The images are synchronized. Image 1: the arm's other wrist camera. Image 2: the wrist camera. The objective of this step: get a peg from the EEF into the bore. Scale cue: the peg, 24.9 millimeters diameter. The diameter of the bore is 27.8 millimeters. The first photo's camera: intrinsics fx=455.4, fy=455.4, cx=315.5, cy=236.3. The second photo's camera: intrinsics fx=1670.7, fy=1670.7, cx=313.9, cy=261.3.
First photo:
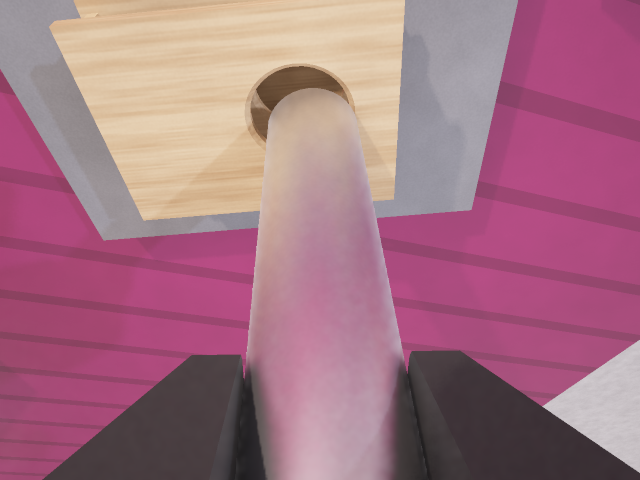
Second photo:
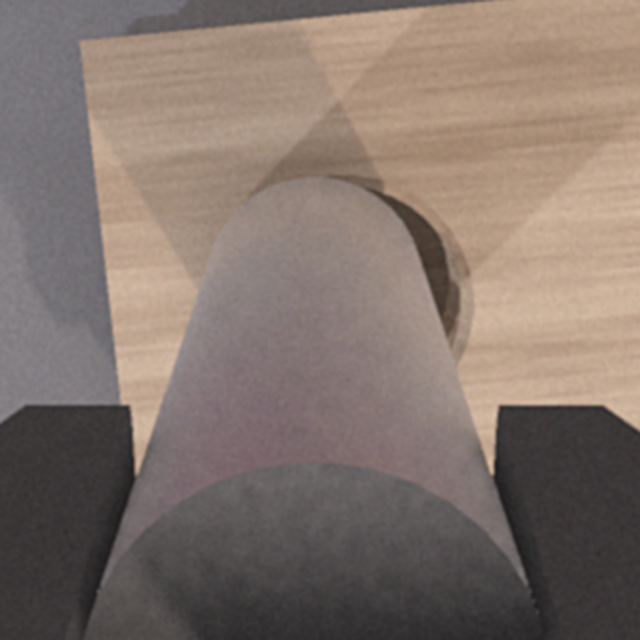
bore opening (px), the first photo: (300, 116)
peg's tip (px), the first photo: (312, 130)
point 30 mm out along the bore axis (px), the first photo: (301, 185)
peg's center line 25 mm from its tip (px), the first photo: (315, 183)
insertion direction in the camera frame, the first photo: [-0.04, -0.72, 0.70]
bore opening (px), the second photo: (343, 304)
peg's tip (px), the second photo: (314, 283)
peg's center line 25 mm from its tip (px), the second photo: (314, 333)
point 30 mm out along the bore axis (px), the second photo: (347, 352)
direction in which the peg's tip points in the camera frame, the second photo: [0.00, -0.19, 0.98]
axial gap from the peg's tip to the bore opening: 2.5 mm
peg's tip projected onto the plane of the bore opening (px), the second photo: (314, 280)
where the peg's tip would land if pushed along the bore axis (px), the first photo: (312, 125)

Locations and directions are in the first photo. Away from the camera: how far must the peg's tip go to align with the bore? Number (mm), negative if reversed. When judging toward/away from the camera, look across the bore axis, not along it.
-3.0

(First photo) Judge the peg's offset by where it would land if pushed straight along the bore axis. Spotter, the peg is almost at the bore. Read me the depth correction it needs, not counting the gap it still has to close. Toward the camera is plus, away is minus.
+3.0 mm

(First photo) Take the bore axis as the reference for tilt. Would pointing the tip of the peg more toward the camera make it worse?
No

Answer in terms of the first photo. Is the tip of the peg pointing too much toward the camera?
No

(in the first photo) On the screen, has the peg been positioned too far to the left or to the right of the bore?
It has been positioned too far to the right.

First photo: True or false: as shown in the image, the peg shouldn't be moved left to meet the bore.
False
